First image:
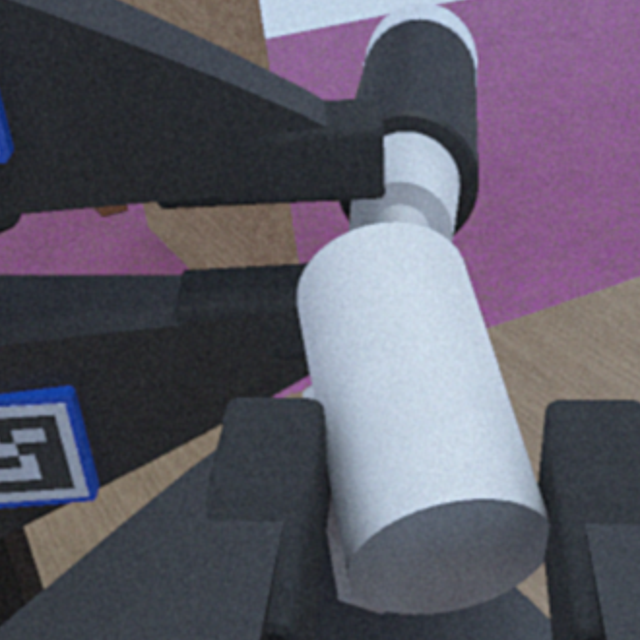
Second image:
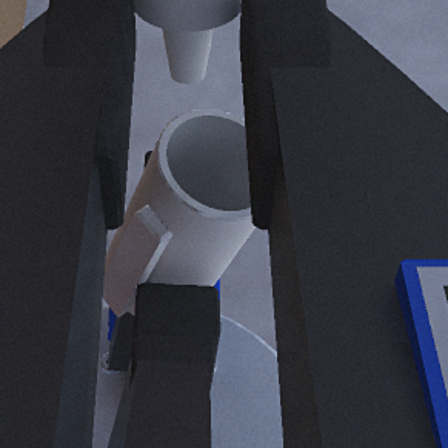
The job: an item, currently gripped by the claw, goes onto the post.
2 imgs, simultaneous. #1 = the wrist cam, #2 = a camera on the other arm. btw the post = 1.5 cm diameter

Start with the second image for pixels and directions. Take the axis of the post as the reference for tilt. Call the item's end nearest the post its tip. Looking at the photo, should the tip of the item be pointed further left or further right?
It should be pointed further left.

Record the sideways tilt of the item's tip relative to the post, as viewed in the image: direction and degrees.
Right, 17°

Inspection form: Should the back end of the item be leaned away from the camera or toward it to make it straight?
The back end should be leaned 13° toward the camera.

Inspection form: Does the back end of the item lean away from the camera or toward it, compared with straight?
The back end leans 13° away from the camera.
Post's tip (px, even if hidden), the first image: (396, 269)
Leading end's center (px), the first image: (382, 290)
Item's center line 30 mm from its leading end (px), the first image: (440, 518)
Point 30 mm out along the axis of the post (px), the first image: (379, 404)
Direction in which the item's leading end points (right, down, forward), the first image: [-0.19, -0.80, 0.56]
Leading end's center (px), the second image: (220, 161)
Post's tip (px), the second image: (187, 73)
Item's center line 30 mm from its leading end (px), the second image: (164, 258)
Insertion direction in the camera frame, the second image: [0.00, -0.82, -0.57]
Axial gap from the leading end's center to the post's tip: 14.6 mm
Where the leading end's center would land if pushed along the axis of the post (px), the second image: (222, 77)
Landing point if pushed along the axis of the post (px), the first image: (390, 234)

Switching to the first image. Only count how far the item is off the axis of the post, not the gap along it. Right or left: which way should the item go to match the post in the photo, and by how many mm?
Right, 1.3 mm

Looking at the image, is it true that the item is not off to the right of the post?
Yes
